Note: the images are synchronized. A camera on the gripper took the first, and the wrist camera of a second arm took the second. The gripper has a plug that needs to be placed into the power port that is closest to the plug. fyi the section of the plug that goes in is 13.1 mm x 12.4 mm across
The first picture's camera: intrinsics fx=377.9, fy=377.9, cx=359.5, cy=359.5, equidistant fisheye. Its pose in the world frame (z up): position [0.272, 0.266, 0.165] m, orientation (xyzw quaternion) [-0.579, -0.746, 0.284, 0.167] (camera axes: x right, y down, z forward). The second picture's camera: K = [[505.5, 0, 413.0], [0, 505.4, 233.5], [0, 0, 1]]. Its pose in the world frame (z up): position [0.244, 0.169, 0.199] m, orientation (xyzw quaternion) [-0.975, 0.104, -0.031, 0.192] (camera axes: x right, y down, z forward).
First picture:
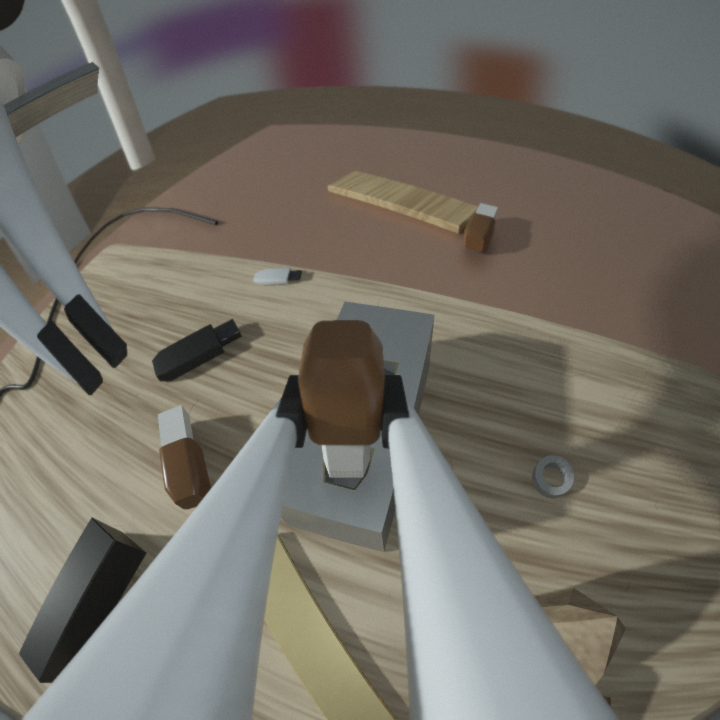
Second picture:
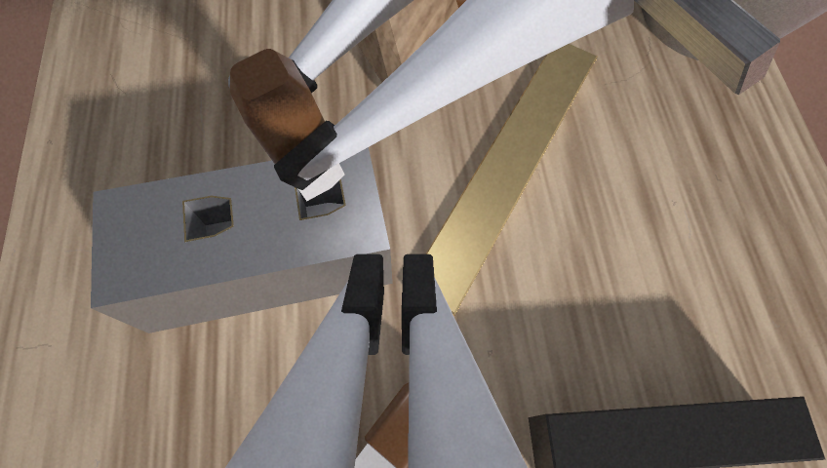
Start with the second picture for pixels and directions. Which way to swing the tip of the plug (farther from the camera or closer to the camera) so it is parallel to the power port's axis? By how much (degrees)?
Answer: farther, 3°
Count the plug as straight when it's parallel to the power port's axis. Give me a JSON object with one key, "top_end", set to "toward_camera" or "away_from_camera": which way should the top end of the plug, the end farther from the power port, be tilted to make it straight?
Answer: {"top_end": "toward_camera"}
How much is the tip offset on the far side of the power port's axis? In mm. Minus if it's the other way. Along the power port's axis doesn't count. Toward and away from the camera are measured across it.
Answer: 1.6
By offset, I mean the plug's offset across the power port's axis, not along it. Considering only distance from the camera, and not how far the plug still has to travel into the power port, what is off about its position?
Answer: It is too far from the camera
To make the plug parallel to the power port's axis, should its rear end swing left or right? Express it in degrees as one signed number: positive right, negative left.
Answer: 8
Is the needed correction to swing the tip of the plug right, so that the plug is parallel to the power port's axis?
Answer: no
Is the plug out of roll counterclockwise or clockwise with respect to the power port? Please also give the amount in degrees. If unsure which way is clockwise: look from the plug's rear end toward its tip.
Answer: counterclockwise, 16°
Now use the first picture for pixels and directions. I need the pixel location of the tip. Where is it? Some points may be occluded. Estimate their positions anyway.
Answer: (346, 456)
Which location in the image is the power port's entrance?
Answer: (346, 464)
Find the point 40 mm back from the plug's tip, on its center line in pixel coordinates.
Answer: (341, 350)
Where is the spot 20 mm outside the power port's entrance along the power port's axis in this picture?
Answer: (337, 434)
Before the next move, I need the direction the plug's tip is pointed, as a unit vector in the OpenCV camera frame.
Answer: [0.00, 0.71, 0.71]
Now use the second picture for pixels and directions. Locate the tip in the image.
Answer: (318, 174)
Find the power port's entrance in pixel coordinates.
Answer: (320, 196)
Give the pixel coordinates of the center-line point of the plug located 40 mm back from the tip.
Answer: (264, 83)
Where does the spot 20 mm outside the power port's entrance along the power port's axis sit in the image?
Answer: (308, 162)
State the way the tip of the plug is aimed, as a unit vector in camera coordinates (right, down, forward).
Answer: [0.12, 0.39, 0.91]
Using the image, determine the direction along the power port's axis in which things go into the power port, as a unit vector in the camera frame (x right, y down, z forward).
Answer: [-0.02, 0.38, 0.92]
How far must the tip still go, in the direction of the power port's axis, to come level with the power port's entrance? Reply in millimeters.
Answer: 9.9 mm
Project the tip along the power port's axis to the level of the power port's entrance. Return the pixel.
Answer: (323, 190)
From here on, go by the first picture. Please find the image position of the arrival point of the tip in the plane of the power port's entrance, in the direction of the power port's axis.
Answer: (350, 470)
